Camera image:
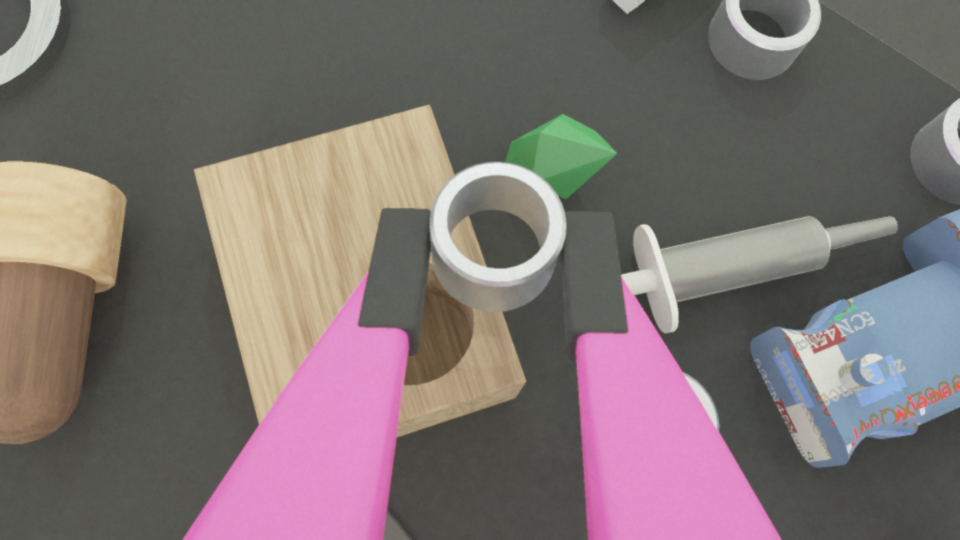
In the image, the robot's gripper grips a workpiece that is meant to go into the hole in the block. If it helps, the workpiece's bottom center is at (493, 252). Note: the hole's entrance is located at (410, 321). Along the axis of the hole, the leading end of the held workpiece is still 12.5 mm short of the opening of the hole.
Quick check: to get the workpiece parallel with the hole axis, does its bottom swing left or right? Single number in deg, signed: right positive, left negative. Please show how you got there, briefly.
Bottom at (493, 252)
10 mm back along its center line: (496, 233)
If it were straight, that would be at (496, 237)
The difference has a component of 0.3 px left
At about 5.03 px/mm, that's 0.3 / 5.03 = 0.1 mm
Its back end leans asin(0.1 / 10) = 1° that way, so its bottom points right
=> -1

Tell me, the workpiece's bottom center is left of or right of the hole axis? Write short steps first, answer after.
Bottom at (493, 252), hole at (410, 321)
Gap along the axis ≈ 12.5 mm
Pushed straight in, it lands at (490, 269)
Its miss has a component of 79.4 px right
Scale that way ≈ 4.5 px/mm
Offset = 79.4 / 4.5 = 17.6 mm
=> Right

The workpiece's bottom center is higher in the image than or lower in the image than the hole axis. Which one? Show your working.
Bottom at (493, 252), hole at (410, 321)
Gap along the axis ≈ 12.5 mm
Pushed straight in, it lands at (490, 269)
Its miss has a component of 52.8 px up in the image
Scale that way ≈ 4.35 px/mm
Offset = 52.8 / 4.35 = 12.1 mm
=> Higher

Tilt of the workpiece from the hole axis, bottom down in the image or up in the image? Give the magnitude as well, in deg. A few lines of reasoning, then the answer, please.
Bottom at (493, 252)
10 mm back along its center line: (496, 233)
If it were straight, that would be at (496, 237)
The difference has a component of 3.5 px up in the image
At about 4.77 px/mm, that's 3.5 / 4.77 = 0.7 mm
Its back end leans asin(0.7 / 10) = 4° that way, so its bottom points down in the image
=> Down, 4 degrees
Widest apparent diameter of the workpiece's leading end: 124 px
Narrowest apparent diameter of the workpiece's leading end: 115 px
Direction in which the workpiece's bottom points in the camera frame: [-0.04, 0.35, 0.93]
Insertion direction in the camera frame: [-0.05, 0.28, 0.96]
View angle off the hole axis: 13 degrees
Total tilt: 4 degrees
